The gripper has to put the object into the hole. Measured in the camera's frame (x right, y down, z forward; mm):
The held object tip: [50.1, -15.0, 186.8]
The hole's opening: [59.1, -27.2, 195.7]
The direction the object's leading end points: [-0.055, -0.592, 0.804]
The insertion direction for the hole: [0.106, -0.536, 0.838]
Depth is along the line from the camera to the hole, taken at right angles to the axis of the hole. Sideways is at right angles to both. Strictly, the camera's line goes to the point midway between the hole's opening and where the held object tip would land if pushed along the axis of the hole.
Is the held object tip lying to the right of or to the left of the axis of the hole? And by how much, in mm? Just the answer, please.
Left, 9.0 mm

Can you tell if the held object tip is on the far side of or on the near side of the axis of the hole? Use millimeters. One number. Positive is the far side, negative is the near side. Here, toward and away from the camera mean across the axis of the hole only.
2.1

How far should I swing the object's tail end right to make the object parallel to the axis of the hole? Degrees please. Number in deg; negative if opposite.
-7.0

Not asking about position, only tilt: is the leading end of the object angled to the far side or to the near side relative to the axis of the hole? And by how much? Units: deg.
Near side, 7.1 degrees
